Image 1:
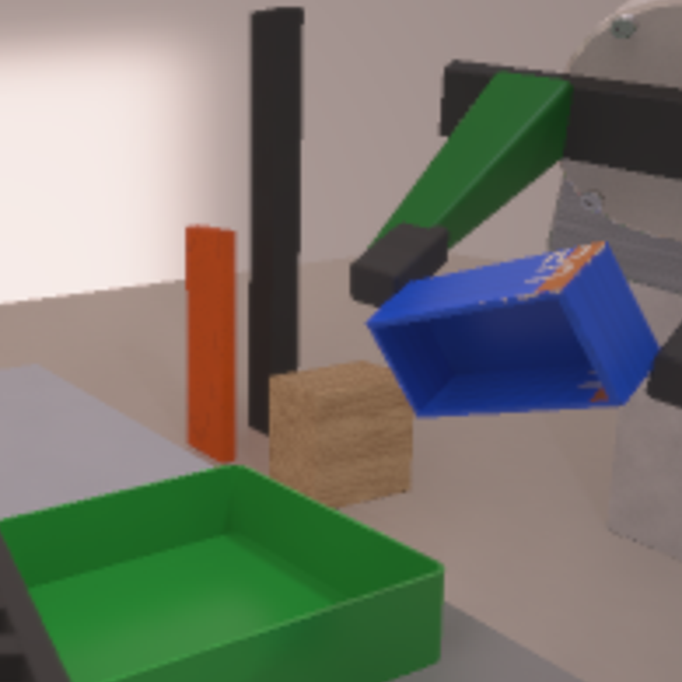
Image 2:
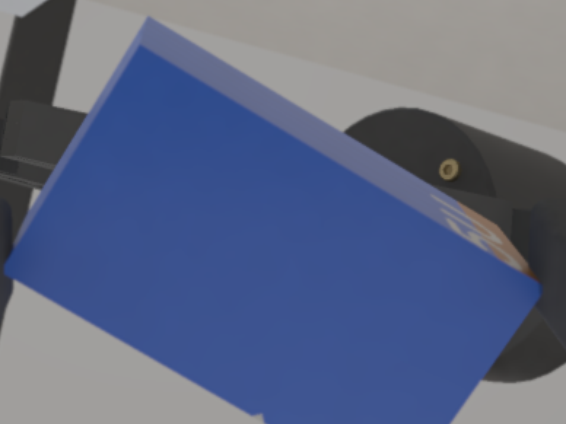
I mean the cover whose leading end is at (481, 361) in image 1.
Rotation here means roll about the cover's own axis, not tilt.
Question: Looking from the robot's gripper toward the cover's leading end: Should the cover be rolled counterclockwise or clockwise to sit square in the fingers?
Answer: counterclockwise
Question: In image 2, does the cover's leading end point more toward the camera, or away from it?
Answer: away
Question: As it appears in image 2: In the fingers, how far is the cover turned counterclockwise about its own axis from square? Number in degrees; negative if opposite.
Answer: -31
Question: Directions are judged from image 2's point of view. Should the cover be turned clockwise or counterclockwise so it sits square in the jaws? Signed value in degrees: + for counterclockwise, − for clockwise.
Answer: 31
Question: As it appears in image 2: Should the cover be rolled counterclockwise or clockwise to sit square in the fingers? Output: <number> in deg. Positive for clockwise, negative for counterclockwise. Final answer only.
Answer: -31
